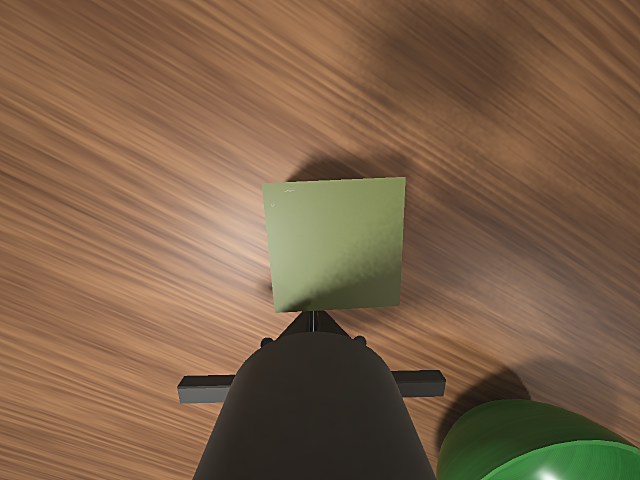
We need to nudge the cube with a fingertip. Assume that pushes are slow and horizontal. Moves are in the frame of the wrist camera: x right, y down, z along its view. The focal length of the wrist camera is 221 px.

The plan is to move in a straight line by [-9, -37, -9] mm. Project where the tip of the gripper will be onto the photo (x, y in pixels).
[298, 254]

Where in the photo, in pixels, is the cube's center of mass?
[330, 235]

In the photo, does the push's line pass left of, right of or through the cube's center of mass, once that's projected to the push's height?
Left of it

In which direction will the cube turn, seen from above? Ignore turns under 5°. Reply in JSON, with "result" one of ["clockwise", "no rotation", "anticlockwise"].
{"result": "clockwise"}

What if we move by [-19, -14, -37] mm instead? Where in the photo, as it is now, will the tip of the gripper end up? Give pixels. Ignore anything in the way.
[271, 307]
